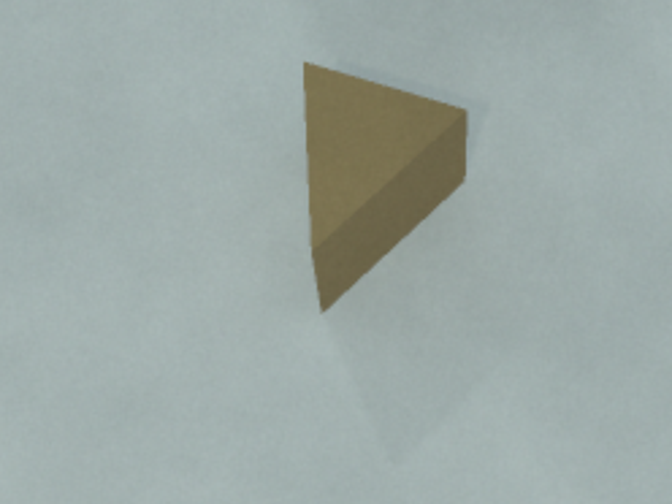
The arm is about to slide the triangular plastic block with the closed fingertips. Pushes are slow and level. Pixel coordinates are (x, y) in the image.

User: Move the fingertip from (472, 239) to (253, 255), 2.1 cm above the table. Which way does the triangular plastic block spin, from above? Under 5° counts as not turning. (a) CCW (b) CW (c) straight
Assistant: b
